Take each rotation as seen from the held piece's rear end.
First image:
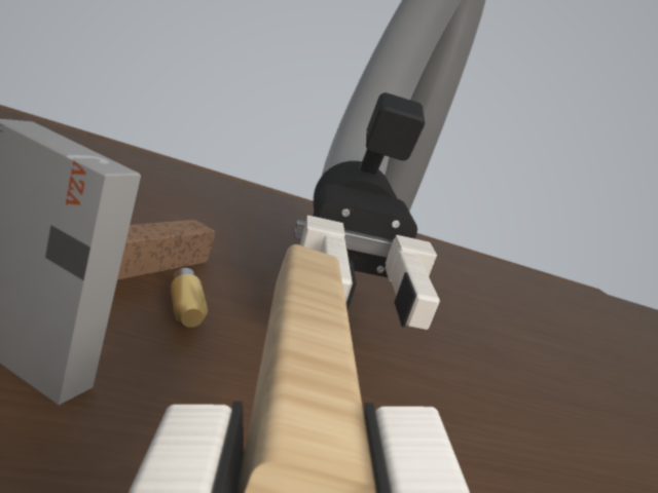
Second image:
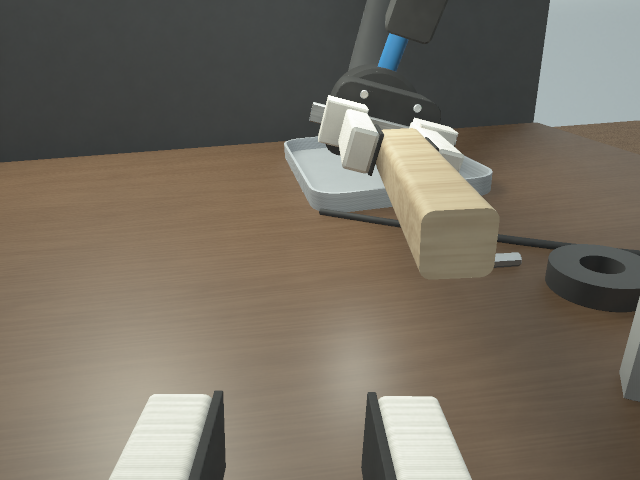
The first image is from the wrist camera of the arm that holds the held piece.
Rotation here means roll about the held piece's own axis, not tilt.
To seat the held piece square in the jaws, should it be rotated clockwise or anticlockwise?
Anticlockwise
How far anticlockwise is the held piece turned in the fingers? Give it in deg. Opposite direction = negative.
-17
